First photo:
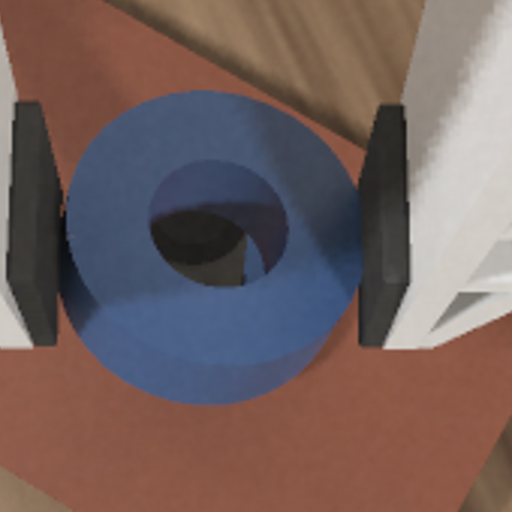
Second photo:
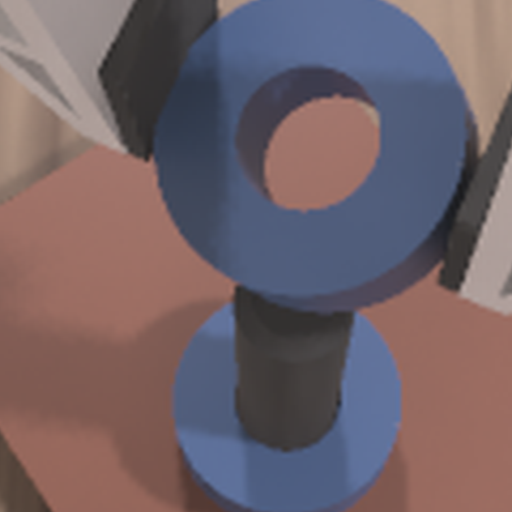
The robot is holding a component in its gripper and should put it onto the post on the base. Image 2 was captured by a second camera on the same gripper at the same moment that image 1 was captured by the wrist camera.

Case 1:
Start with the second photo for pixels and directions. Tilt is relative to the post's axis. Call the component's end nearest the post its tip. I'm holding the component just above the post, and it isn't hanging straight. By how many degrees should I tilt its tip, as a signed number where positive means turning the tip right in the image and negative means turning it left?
-14°
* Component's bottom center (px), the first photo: (199, 270)
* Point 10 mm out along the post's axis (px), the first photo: (192, 182)
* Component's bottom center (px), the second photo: (332, 164)
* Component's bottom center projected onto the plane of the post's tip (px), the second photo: (327, 209)
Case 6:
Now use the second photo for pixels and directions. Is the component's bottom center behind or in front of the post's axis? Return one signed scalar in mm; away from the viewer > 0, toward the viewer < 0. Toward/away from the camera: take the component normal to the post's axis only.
9.9
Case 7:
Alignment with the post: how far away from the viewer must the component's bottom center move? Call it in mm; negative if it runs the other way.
-9.9
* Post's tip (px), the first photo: (193, 204)
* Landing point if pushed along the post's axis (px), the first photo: (199, 294)
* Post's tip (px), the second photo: (295, 296)
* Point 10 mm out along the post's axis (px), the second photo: (297, 266)
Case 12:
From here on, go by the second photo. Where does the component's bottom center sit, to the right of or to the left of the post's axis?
Right
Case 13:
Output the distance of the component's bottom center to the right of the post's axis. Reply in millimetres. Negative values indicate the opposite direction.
2.5
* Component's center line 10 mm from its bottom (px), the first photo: (217, 227)
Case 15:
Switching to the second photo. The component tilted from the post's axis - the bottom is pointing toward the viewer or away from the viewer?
Away
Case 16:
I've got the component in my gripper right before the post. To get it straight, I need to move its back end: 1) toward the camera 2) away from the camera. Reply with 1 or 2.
2
